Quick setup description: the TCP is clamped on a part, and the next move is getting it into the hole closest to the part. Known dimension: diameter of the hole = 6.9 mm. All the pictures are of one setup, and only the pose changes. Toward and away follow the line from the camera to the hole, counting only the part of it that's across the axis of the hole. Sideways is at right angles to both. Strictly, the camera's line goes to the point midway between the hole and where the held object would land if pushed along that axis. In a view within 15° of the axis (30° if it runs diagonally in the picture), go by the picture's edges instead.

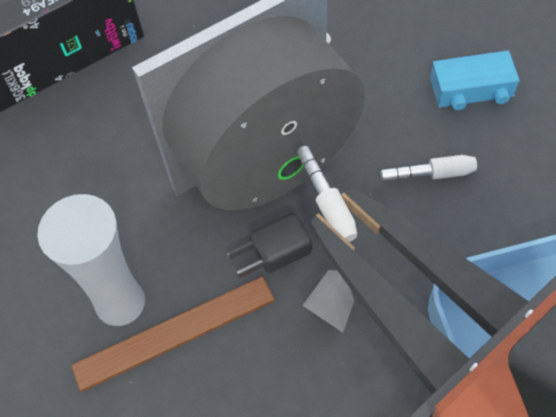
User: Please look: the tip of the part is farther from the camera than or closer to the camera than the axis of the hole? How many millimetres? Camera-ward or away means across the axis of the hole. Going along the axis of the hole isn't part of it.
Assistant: 5.4 mm farther
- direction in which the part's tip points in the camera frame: [-0.40, -0.80, 0.45]

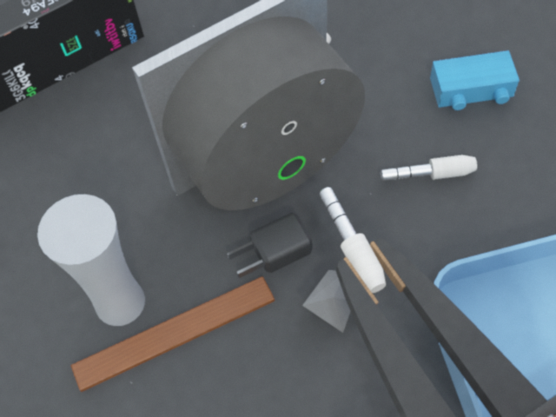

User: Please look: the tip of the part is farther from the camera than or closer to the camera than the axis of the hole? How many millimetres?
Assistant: 8.0 mm closer
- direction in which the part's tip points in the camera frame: [-0.40, -0.79, 0.46]

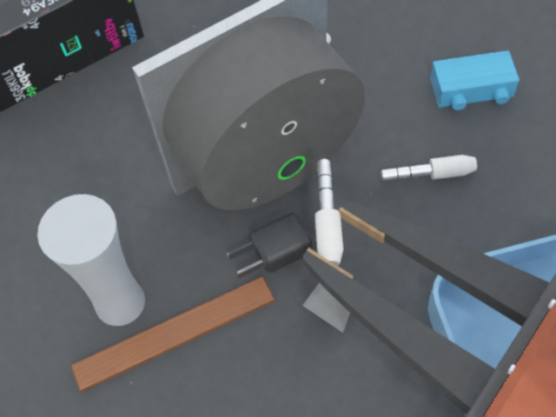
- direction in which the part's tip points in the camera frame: [-0.04, -0.88, 0.47]

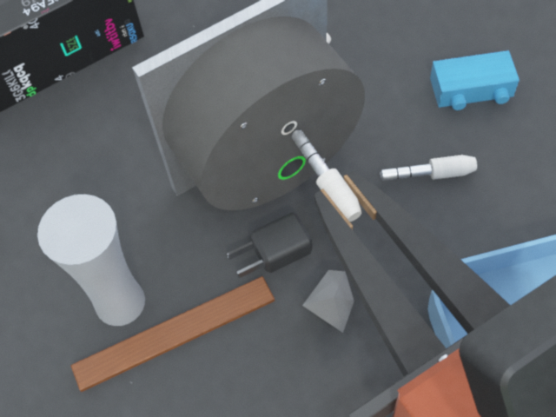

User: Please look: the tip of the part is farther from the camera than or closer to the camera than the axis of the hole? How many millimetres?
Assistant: 3.8 mm farther

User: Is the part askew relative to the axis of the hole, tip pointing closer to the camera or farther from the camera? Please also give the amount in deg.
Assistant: 0.5° closer
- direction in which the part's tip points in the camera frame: [-0.50, -0.76, 0.41]
